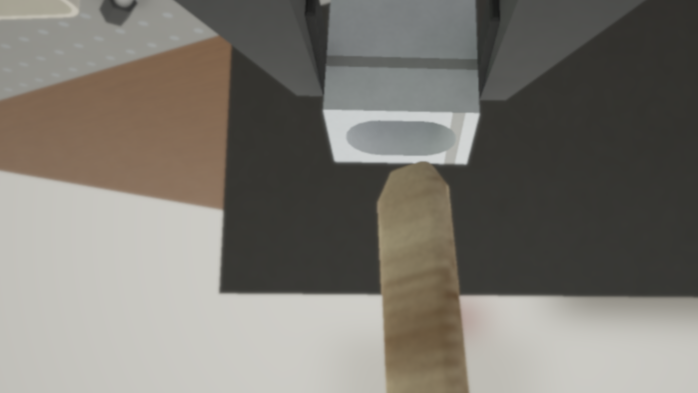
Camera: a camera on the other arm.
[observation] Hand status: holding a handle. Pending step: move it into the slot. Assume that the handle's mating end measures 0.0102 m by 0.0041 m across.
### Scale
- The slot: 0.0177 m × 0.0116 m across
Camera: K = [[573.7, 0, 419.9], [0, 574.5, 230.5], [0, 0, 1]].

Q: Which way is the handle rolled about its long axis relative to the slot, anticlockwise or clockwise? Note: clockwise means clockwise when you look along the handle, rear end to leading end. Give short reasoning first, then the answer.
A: Across its leading end, its midline runs from (391, 176) to (430, 163)
Matched to the slot, that would run from (388, 171) to (432, 169)
So it's rolled about 32° anticlockwise
Answer: anticlockwise

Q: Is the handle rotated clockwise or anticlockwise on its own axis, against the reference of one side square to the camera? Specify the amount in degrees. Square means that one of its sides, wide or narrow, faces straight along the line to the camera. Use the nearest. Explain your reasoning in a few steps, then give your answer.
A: Across its leading end, its midline runs from (391, 176) to (430, 163)
Square to the camera, that would run from (388, 171) to (432, 168)
So it's rolled about 28° anticlockwise
Answer: anticlockwise, 28 deg

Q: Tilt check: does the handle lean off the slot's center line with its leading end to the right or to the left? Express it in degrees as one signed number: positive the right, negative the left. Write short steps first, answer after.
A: Leading end at (410, 170)
20 mm back along its center line: (420, 311)
If it were straight, that would be at (409, 316)
The difference has a component of 11.2 px to the right
At about 8.15 px/mm, that's 11.2 / 8.15 = 1.4 mm
Its rear end leans asin(1.4 / 20) = 4° that way, so its leading end points to the left
Answer: -4

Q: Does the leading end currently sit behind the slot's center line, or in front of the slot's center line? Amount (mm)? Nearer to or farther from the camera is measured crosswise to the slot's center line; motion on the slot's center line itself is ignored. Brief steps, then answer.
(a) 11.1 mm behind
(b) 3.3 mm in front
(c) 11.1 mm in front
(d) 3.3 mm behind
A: Leading end at (410, 170), slot at (401, 139)
Gap along the axis ≈ 10.7 mm
Pushed straight in, it lands at (411, 101)
Its miss has a component of 37.7 px toward the viewer
Scale that way ≈ 3.39 px/mm
Offset = 37.7 / 3.39 = 11.1 mm
Answer: c

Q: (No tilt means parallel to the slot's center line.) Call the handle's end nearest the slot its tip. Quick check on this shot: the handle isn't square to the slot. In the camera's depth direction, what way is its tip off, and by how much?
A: Away from the camera, 6°

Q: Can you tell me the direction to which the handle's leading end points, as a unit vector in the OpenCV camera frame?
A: [-0.07, -0.90, 0.43]
